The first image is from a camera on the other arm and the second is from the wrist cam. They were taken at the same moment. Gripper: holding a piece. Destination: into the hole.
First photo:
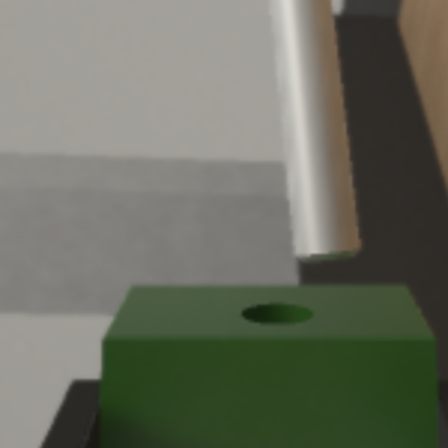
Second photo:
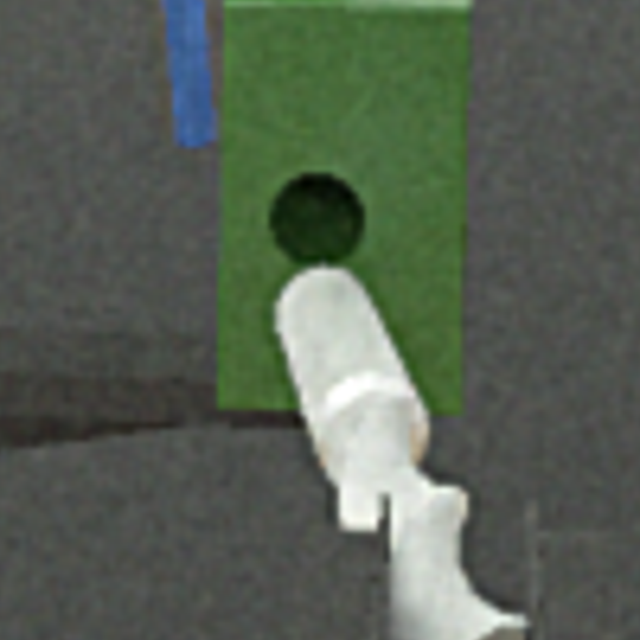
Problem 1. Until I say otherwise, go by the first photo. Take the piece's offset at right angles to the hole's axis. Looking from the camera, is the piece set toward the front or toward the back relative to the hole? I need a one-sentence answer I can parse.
It is set toward the back.

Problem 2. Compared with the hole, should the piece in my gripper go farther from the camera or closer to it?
It should go closer to the camera.

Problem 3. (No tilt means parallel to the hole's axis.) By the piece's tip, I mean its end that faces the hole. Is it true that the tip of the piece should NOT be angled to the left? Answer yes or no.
no

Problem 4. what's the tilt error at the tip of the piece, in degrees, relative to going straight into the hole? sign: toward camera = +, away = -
+10°

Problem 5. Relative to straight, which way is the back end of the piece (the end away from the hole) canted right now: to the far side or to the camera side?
Far side
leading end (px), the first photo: [327, 258]
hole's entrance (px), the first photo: [277, 313]
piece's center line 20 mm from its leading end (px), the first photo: [314, 127]
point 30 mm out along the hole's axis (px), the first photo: [277, 114]
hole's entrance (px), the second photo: [317, 219]
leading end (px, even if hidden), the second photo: [323, 312]
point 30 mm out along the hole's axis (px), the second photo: [294, 310]
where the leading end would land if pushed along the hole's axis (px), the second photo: [328, 288]
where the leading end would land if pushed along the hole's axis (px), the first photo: [328, 311]

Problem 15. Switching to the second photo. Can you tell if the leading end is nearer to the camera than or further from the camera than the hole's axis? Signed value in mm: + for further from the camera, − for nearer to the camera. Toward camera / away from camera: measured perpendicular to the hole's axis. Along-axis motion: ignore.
7.4

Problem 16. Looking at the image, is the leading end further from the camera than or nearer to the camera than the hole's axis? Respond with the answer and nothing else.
further
